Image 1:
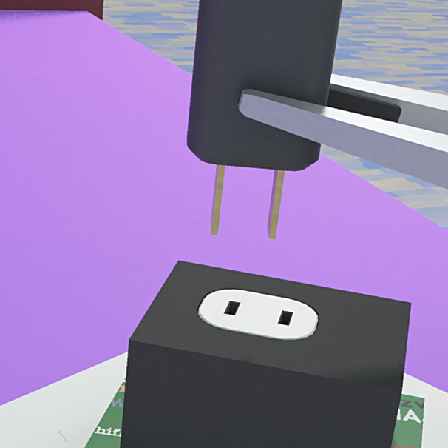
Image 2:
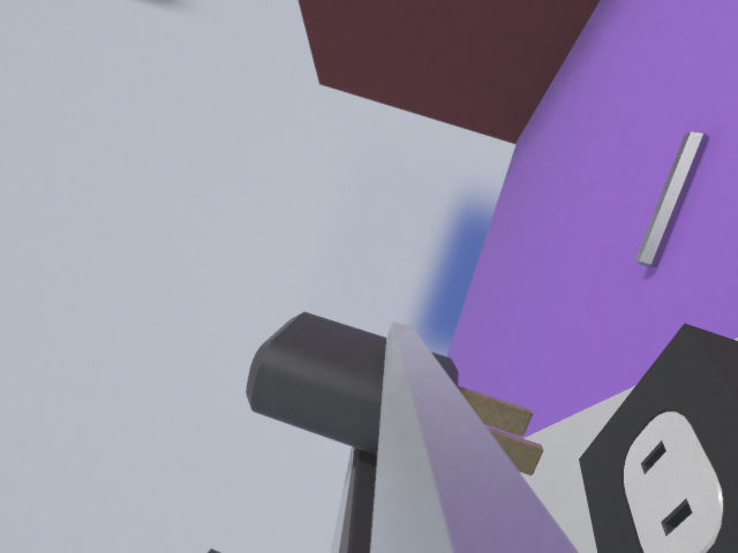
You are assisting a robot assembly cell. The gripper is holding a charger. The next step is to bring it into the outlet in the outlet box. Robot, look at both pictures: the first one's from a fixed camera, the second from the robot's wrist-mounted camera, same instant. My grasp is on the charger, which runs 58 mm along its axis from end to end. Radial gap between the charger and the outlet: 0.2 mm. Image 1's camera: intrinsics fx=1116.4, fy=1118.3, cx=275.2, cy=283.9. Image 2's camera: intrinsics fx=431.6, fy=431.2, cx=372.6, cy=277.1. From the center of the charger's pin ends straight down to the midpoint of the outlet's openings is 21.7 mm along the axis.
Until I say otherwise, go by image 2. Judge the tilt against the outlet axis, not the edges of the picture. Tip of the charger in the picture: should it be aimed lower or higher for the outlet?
lower
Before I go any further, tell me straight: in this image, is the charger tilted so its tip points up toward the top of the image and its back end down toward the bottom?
Yes
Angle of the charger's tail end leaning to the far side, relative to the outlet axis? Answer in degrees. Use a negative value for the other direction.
2
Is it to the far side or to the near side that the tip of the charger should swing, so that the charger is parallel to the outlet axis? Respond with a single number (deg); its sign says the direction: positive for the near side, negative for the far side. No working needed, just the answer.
-2
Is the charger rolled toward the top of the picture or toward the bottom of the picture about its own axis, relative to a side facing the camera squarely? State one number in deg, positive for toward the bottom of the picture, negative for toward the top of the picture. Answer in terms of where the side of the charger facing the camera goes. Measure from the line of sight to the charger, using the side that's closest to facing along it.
30
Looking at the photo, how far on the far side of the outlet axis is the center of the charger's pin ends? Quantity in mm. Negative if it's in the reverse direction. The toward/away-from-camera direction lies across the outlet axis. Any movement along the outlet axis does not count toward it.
8.0
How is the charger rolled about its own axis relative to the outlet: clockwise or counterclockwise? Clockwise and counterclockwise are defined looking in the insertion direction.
Counterclockwise
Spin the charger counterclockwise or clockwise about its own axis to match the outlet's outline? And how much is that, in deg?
14 degrees clockwise
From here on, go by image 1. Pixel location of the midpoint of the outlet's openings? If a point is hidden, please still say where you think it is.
[258, 313]
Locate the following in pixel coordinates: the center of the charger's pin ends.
[242, 232]
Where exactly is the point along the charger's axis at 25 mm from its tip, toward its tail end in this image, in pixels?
[255, 124]
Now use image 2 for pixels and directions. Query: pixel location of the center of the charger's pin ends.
[532, 441]
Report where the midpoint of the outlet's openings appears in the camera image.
[663, 485]
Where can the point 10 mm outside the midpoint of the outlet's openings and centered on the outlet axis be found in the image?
[609, 465]
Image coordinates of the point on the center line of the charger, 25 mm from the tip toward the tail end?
[416, 402]
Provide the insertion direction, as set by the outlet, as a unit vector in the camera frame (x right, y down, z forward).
[0.94, 0.33, -0.10]
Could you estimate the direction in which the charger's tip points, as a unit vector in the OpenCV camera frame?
[0.95, 0.29, -0.12]
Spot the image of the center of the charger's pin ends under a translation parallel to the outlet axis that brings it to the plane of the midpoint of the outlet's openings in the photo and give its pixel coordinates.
[637, 480]
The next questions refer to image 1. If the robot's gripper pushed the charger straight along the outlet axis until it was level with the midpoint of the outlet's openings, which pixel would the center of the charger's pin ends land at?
[231, 319]
